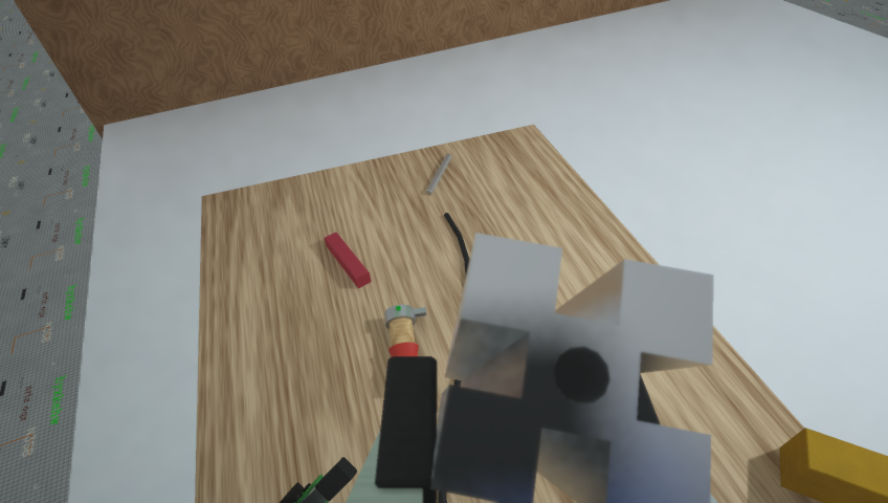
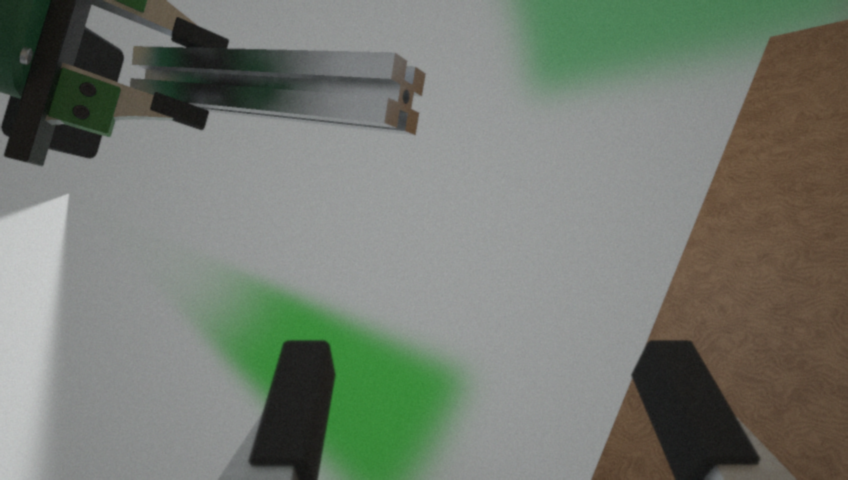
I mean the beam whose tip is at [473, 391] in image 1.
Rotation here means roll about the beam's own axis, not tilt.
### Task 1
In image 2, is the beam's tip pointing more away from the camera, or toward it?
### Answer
toward

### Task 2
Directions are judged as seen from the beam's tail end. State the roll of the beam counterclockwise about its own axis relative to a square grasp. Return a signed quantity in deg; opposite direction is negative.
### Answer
-11

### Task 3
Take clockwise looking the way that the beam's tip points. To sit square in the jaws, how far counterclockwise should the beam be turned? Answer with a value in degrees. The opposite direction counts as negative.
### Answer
11

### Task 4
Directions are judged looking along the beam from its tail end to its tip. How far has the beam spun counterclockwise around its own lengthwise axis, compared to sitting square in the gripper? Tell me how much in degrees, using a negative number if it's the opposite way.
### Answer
-11
